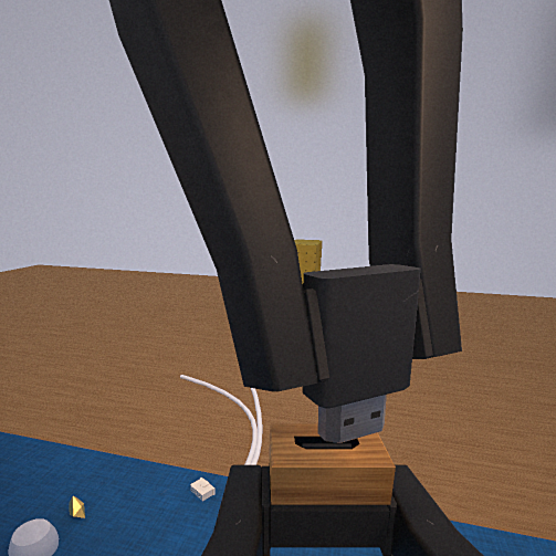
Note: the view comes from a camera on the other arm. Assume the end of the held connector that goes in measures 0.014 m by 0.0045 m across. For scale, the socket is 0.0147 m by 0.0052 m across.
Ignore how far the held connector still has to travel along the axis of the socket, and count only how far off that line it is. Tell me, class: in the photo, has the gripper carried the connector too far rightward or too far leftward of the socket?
It has carried it too far rightward.
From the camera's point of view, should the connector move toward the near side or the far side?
Toward the far side.
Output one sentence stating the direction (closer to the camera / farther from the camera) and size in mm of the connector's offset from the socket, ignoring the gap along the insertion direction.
The connector is 8.3 mm closer to the camera.
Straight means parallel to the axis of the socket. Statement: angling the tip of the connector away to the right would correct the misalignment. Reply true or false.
false
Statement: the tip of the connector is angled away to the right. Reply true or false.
true
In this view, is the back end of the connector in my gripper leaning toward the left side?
Yes
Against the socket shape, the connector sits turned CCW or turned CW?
CCW
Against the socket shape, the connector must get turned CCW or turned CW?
CW
